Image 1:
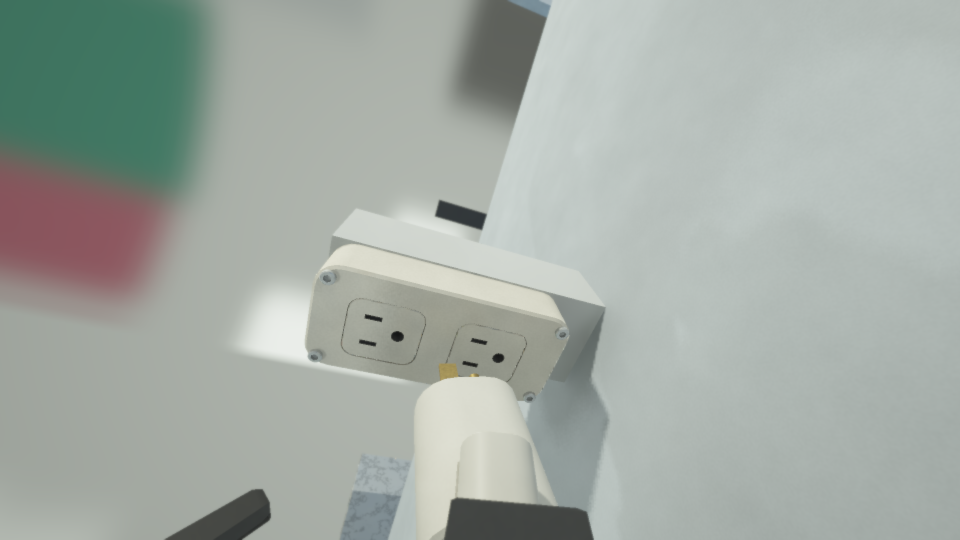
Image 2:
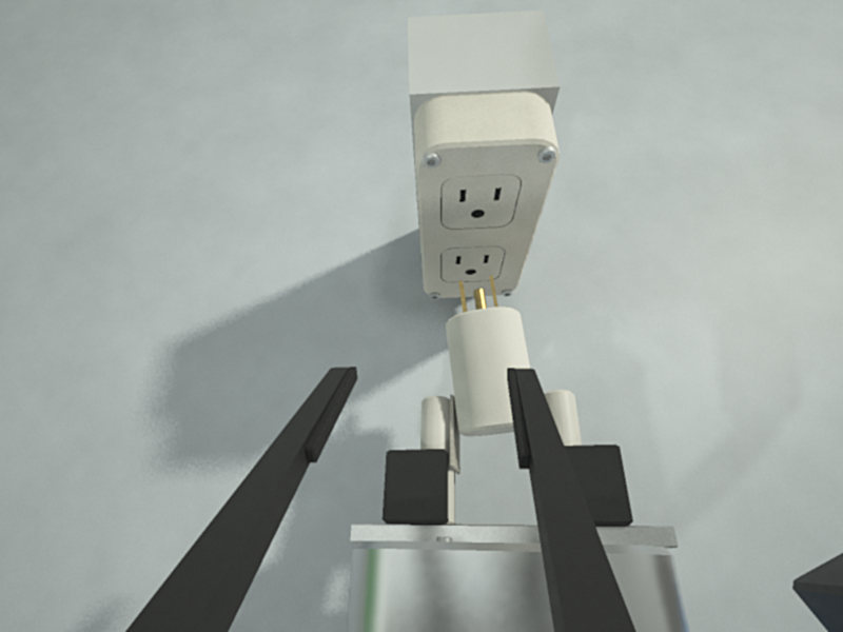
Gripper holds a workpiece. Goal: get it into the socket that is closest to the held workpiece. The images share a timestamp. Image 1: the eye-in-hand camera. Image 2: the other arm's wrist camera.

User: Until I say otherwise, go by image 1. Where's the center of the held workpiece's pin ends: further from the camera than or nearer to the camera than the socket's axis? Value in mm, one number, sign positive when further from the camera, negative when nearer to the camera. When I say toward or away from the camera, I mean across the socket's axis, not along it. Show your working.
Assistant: Image 1: tip at (458, 377), socket at (485, 355)
Image 2: tip at (477, 285), socket at (471, 265)
Let g be the gap along the axis, d the offset away from image 1's camera, and s the offset to the right in image 1
s ≈ -11.7 mm
In image 1 it looks 6.9 mm out along the axis: 0.64 g + 0.77 d + 0.04 s = 6.9
In image 2 it looks 1.7 mm across the axis (right is positive): -0.96 d + 0.26 s = 1.7
Solving: g = 17.5 mm, d = -4.9 mm
Answer: -4.9
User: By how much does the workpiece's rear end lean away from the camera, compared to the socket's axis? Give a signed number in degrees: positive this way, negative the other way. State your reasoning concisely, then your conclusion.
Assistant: Tip at (458, 377)
20 mm back along its center line: (466, 418)
If it were straight, that would be at (460, 421)
The difference has a component of 1.3 px nearer to the camera
At about 2.15 px/mm, that's 1.3 / 2.15 = 0.6 mm
Its rear end leans asin(0.6 / 20) = 2° that way, so its tip points further from the camera
Answer: -2
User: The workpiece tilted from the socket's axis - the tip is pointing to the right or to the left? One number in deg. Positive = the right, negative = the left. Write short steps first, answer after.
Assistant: Tip at (458, 377)
20 mm back along its center line: (466, 418)
If it were straight, that would be at (460, 421)
The difference has a component of 7.1 px to the right
At about 3.03 px/mm, that's 7.1 / 3.03 = 2.3 mm
Its rear end leans asin(2.3 / 20) = 7° that way, so its tip points to the left
Answer: -7
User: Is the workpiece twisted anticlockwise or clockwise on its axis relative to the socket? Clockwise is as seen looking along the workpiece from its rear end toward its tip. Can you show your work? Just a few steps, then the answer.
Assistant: Across its tip, its midline runs from (437, 378) to (479, 377)
Matched to the socket, that would run from (438, 375) to (478, 380)
So it's rolled about 10° anticlockwise
Answer: Anticlockwise
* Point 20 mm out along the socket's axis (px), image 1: (490, 389)
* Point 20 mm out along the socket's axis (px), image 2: (474, 303)
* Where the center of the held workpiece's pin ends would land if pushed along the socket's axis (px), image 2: (474, 250)
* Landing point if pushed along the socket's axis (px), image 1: (458, 348)
